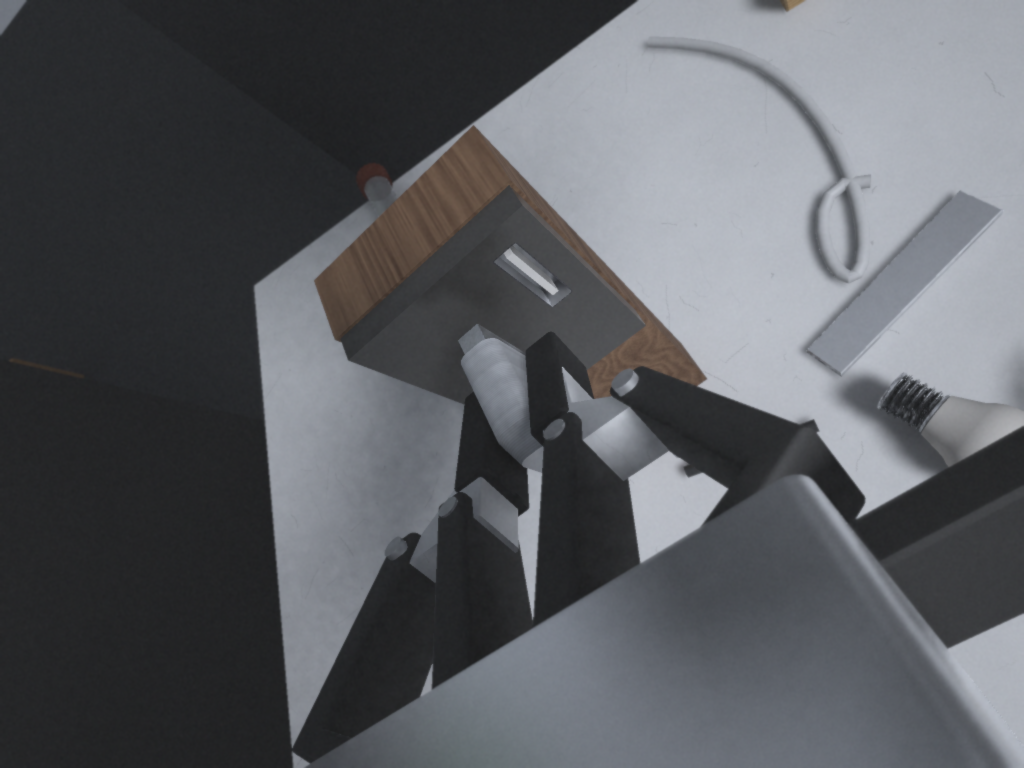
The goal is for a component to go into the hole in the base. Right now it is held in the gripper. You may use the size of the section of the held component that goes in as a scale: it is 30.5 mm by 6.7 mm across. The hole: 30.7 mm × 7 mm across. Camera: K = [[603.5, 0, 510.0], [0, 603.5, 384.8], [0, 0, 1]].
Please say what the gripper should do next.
Tilt the component's rear end 3.2° away from the camera, pivoting on its leading end. Move the component 17 mm right and 5 mm towards the camera. Then guide it straight in.
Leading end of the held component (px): (502, 352)
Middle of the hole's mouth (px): (535, 277)
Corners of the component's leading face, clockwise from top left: (457, 340), (477, 322), (541, 362), (523, 377)
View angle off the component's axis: 54.3°
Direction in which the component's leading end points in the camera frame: [-0.39, -0.75, 0.54]
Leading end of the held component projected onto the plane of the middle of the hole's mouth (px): (485, 321)
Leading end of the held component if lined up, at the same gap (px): (554, 308)
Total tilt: 3.2°
